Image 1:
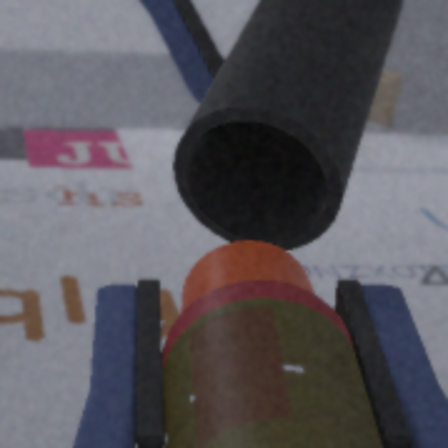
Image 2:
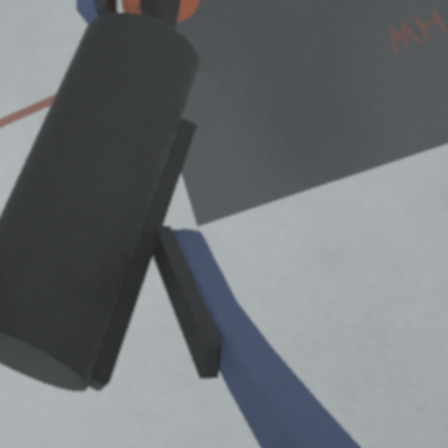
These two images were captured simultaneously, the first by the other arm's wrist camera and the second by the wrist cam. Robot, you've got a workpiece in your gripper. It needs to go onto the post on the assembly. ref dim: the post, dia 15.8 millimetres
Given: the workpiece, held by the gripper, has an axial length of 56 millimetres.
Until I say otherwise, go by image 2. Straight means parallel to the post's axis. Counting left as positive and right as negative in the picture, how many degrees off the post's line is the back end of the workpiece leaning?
21°
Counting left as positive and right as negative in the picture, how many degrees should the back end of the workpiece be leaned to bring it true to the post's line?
-21°
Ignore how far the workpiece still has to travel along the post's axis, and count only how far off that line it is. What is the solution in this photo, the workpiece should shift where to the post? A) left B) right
B
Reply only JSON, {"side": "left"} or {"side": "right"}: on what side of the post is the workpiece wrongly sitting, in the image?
{"side": "left"}
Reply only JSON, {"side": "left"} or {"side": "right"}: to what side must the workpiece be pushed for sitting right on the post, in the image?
{"side": "right"}
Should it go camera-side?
No.
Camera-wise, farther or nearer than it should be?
Nearer
